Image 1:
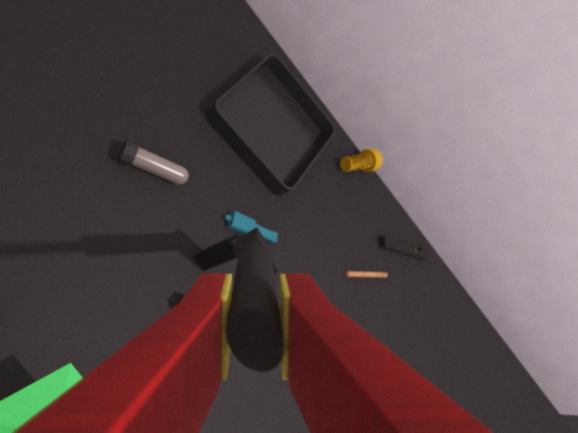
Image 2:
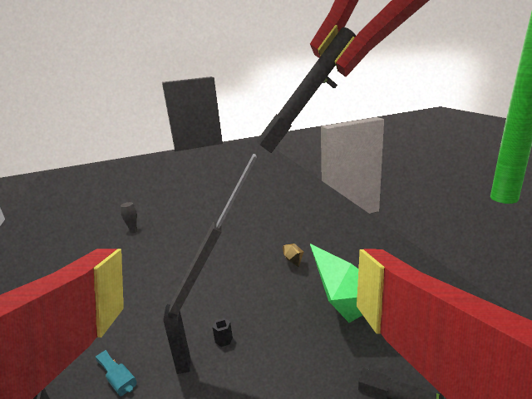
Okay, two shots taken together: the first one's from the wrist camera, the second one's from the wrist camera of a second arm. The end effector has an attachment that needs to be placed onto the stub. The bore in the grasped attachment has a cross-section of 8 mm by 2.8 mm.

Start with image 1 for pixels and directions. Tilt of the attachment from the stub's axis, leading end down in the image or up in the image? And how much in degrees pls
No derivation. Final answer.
up, 8 deg
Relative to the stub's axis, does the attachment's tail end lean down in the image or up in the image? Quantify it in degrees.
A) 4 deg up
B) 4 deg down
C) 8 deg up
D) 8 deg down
D
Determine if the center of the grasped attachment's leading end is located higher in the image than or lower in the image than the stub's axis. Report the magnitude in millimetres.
higher, 12 mm
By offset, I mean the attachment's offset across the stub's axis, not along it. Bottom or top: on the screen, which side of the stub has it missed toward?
top
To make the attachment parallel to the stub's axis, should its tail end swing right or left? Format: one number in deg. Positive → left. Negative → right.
-7
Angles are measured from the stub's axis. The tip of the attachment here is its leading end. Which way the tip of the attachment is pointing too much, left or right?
It points too much to the right.
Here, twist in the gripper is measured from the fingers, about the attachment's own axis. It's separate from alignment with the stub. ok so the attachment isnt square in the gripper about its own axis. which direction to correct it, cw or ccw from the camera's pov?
cw
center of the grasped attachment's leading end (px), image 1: (256, 248)
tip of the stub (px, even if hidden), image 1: (267, 271)
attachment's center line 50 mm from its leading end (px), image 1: (255, 281)
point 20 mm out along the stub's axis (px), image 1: (274, 278)
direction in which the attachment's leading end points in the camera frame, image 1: [-0.06, -0.14, 0.99]
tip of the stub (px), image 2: (255, 155)
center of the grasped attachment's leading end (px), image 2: (263, 146)
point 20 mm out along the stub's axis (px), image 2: (267, 132)
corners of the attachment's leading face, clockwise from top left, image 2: (256, 140), (267, 148), (271, 153), (259, 144)
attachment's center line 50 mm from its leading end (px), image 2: (306, 89)
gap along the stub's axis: 11 mm
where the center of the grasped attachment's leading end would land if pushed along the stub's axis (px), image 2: (256, 160)
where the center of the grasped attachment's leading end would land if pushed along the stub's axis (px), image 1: (253, 246)
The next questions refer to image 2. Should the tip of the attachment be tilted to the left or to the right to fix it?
The tip should be tilted to the right.
